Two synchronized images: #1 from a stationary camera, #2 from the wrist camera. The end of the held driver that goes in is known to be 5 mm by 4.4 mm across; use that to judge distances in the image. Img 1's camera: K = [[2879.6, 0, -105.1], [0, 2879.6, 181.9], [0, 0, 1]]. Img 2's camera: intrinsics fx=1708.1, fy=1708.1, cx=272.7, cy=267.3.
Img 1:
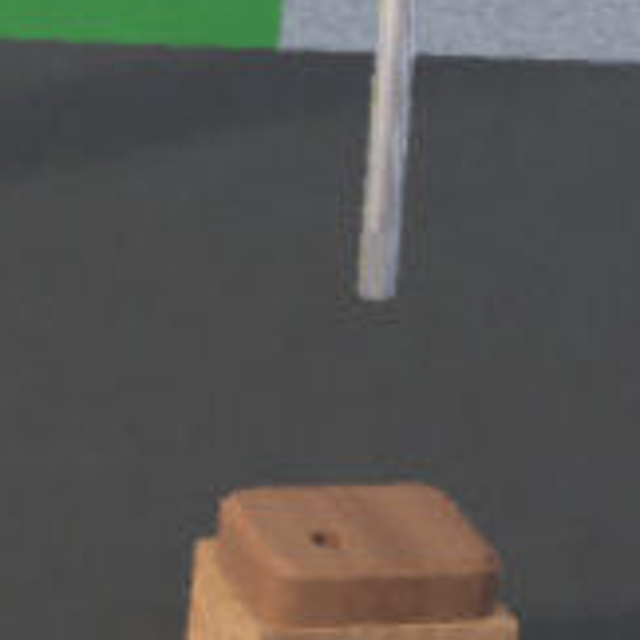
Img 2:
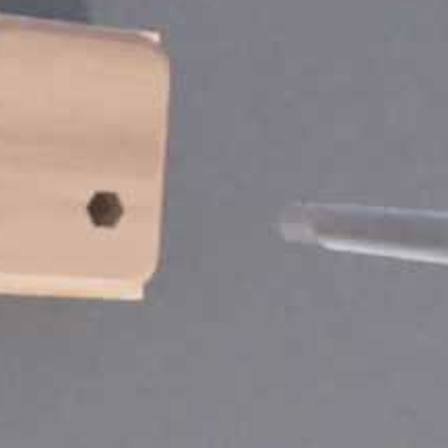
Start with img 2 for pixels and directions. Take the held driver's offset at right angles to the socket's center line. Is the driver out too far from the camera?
Yes
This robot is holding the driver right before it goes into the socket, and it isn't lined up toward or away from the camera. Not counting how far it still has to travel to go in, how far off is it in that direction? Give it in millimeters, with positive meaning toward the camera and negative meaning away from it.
-8 mm
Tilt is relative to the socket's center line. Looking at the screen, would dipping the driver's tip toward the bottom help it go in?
Yes
